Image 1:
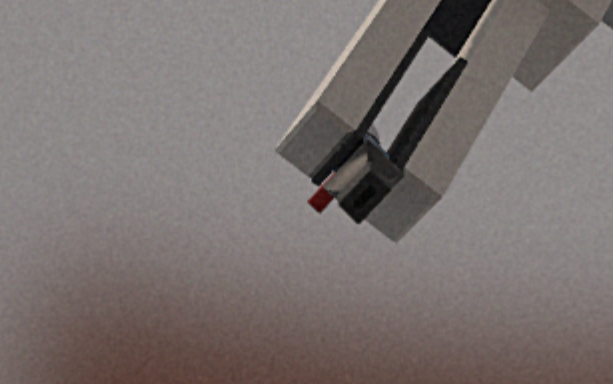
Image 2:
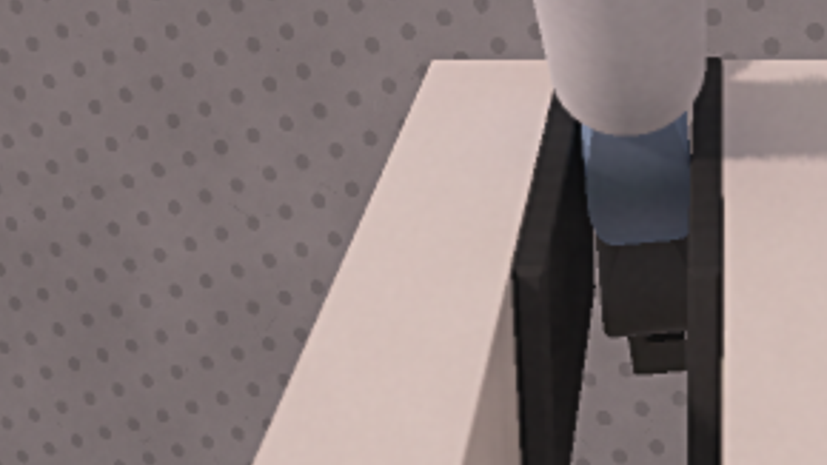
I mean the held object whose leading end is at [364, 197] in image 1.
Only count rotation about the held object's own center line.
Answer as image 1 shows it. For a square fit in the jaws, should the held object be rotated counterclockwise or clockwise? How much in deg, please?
counterclockwise, 6 degrees
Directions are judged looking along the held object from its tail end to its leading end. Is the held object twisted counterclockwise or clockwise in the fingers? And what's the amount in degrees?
counterclockwise, 6 degrees
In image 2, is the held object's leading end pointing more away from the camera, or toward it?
away
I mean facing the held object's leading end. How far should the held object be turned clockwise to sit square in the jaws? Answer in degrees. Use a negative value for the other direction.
-6
